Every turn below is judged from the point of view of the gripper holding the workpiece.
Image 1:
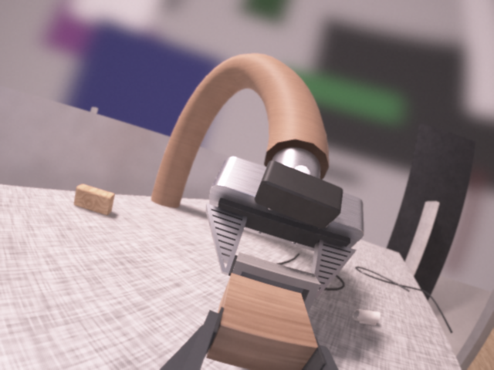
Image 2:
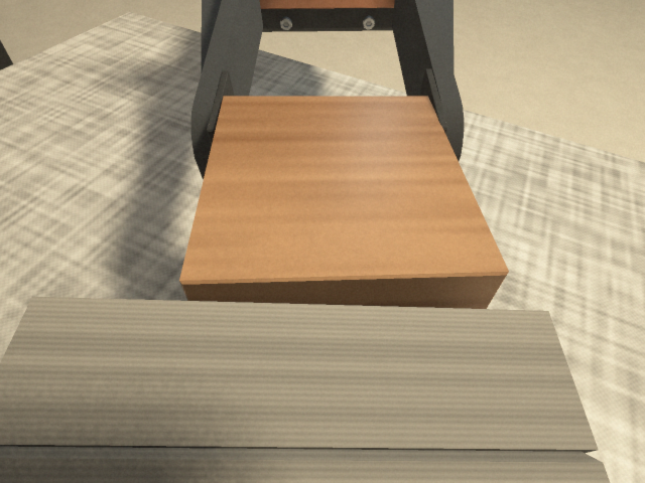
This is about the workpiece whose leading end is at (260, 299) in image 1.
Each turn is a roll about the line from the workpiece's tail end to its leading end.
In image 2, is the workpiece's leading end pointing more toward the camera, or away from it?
toward
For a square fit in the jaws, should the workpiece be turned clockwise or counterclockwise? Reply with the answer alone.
clockwise
